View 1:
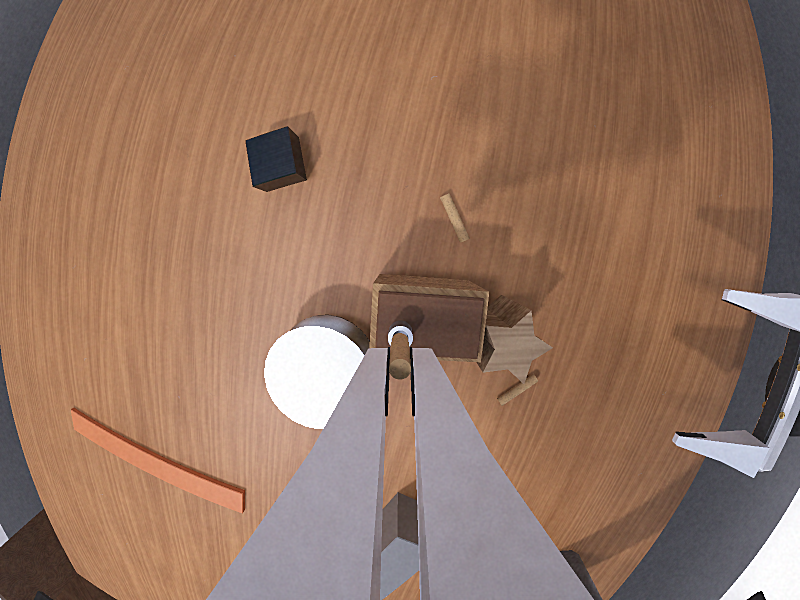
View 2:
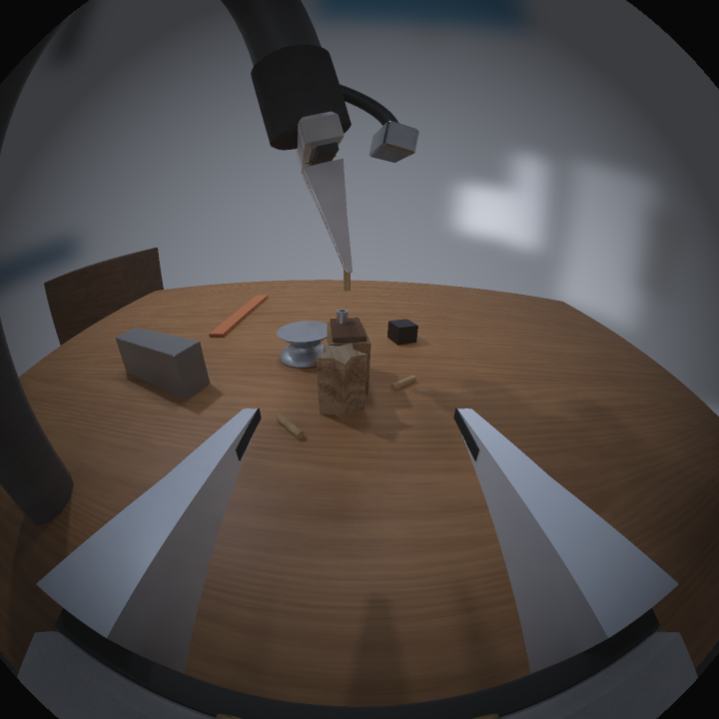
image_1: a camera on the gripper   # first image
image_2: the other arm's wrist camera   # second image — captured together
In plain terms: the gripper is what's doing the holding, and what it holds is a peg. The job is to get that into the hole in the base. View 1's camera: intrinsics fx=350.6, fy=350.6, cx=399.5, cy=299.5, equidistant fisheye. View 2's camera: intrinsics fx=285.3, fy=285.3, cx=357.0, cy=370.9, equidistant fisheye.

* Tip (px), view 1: (399, 341)
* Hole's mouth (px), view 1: (400, 338)
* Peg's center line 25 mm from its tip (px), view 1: (399, 364)
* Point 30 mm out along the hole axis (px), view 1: (400, 362)
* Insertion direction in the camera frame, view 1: [0.00, -0.16, 0.99]
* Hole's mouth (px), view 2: (342, 310)
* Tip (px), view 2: (346, 290)
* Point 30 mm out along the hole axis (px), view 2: (342, 278)
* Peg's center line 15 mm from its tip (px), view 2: (347, 274)
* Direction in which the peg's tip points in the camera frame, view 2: [-0.02, 0.87, 0.50]
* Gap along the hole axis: 19.0 mm
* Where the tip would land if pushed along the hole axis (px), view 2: (346, 310)
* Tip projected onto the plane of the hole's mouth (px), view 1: (399, 328)
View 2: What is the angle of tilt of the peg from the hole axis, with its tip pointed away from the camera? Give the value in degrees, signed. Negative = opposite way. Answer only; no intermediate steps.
0
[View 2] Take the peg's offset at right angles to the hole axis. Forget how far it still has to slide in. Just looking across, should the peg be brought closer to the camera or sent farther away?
closer
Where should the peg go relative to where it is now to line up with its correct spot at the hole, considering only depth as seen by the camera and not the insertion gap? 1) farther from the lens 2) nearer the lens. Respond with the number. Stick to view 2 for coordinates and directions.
2
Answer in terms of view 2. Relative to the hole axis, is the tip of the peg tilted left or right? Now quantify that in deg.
0°
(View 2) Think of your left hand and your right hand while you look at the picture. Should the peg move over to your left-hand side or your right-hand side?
It should move over to the left-hand side.
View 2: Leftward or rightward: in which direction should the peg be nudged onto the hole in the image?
Leftward
